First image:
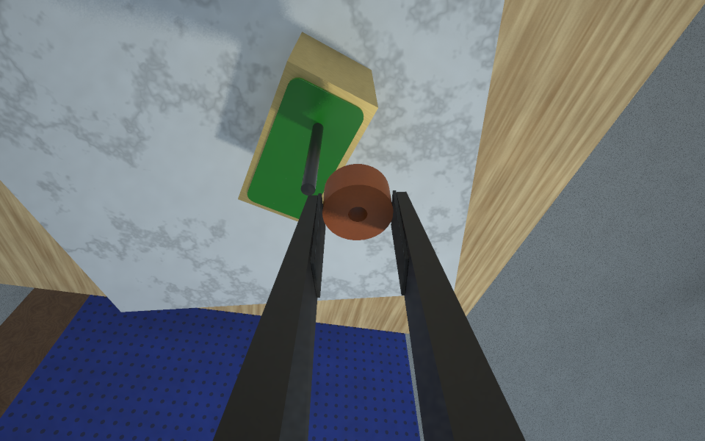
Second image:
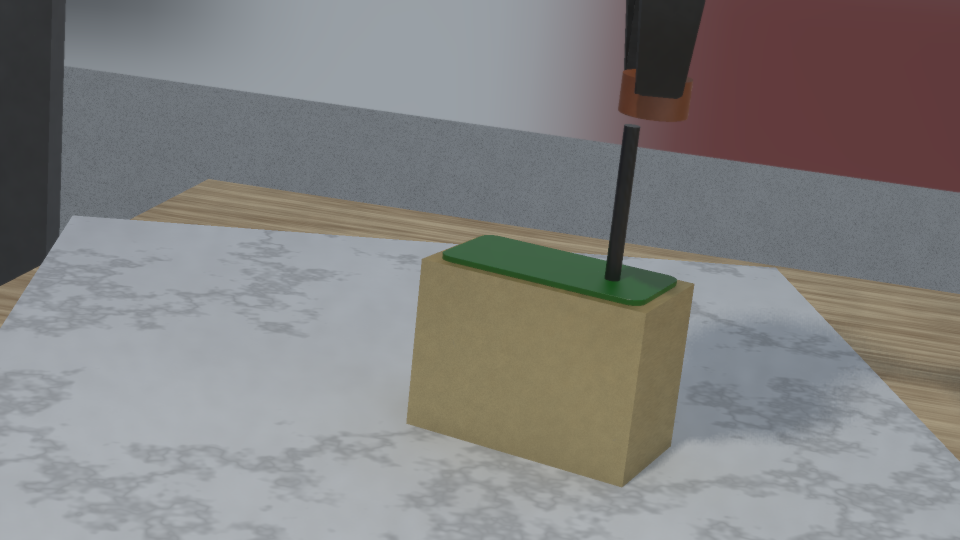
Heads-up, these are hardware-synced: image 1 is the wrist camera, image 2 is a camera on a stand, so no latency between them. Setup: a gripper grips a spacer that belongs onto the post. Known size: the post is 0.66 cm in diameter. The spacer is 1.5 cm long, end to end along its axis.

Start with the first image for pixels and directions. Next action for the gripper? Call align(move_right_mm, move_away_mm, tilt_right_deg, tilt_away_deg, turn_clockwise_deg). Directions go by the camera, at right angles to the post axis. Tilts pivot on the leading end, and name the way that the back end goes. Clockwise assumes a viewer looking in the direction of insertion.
align(-21.0, 6.8, -1, 0, 0)
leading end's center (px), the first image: [356, 192]
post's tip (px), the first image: [308, 189]
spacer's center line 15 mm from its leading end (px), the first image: [357, 214]
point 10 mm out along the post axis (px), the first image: [305, 202]
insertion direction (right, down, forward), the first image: [0.01, -0.65, 0.76]
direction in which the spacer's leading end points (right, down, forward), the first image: [0.00, -0.65, 0.76]
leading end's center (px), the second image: [652, 114]
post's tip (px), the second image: [632, 125]
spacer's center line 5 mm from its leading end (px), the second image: [654, 101]
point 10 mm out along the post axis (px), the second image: [635, 101]
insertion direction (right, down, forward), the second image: [-0.10, 0.96, 0.28]
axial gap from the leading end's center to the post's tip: 9.1 mm
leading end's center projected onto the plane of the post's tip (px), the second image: [649, 137]
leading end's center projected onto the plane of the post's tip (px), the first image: [356, 180]

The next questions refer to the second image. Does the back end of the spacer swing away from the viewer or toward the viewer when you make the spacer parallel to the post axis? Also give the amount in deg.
away, 0.6 degrees
